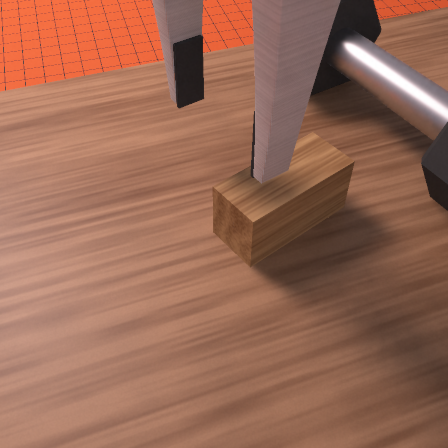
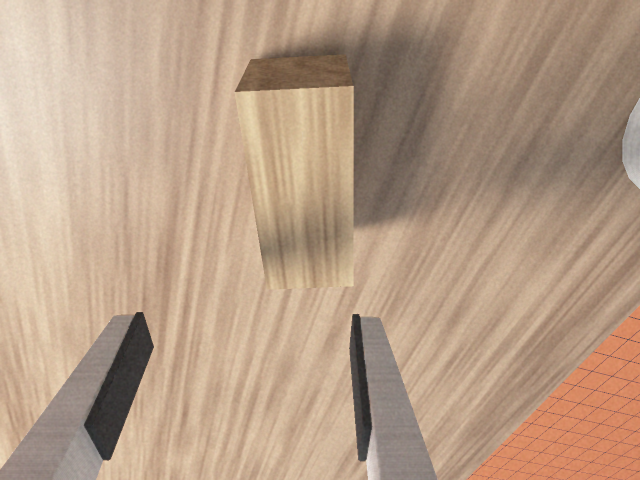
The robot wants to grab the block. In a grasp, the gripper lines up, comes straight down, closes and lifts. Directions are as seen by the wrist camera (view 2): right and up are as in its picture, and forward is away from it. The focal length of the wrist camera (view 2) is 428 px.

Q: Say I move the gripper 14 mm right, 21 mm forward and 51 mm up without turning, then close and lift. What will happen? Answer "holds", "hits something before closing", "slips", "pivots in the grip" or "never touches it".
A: holds

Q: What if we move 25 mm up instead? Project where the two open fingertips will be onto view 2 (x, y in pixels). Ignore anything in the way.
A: (149, 235) and (350, 237)

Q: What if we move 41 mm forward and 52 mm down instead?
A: (194, 448) and (342, 449)

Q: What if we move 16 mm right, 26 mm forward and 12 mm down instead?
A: (230, 349) and (393, 351)

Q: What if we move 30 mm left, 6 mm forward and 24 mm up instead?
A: (52, 239) and (244, 241)
